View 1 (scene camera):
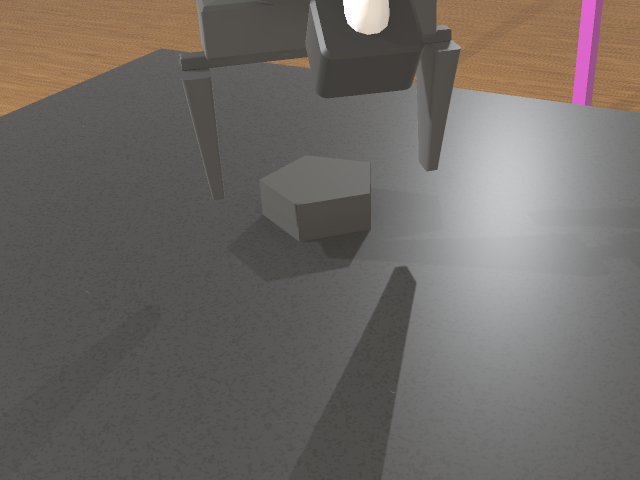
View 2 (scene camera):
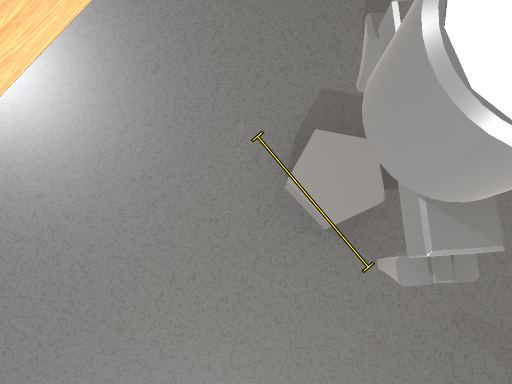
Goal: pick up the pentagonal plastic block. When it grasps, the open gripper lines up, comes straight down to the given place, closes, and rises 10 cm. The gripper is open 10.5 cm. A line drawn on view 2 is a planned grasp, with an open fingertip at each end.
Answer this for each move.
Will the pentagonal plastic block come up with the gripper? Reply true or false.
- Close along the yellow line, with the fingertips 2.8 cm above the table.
false
